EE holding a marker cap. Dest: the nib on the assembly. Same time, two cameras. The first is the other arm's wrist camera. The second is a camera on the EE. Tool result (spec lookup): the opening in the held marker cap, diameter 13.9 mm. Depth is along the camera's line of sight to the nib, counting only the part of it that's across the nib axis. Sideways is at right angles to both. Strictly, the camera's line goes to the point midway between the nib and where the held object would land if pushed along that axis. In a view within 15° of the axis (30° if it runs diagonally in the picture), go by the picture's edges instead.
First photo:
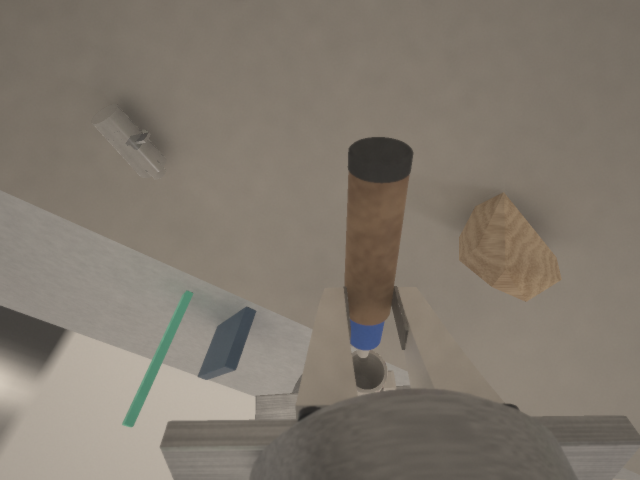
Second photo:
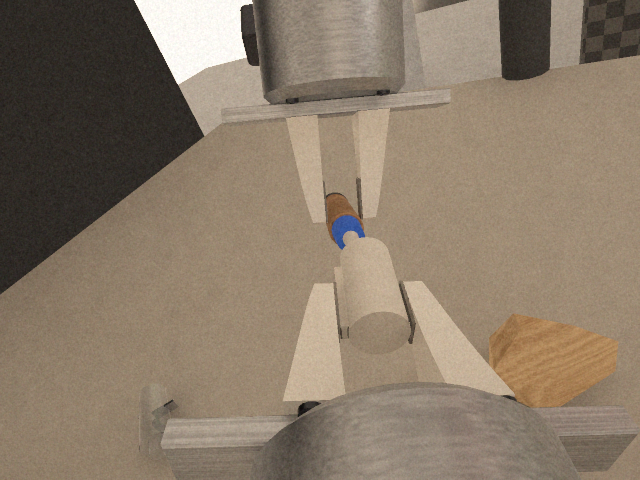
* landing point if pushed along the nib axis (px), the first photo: (367, 351)
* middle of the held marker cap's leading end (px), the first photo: (366, 370)
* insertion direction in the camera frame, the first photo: [-0.01, -0.80, -0.60]
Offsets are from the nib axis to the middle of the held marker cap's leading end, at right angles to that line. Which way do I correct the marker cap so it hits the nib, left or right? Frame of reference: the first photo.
left
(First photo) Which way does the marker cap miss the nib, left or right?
right
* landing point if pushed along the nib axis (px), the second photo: (359, 247)
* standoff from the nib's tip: 11.4 mm
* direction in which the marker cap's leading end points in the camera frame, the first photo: [0.05, -0.57, -0.82]
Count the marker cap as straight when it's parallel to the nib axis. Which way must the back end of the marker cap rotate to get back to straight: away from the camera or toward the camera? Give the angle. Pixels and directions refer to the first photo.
Toward the camera, 18°
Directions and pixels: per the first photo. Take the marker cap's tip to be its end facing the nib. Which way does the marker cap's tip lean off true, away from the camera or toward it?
Toward
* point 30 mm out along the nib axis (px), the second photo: (368, 274)
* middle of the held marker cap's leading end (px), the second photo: (364, 256)
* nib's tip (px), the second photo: (354, 245)
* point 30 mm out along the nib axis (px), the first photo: (358, 400)
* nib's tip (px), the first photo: (362, 353)
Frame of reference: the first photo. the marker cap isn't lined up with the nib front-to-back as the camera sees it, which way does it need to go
forward, toward the camera
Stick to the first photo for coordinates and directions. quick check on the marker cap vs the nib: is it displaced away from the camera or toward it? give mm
away from the camera, 1.3 mm
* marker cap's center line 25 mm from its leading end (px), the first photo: (357, 387)
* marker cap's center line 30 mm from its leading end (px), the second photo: (377, 322)
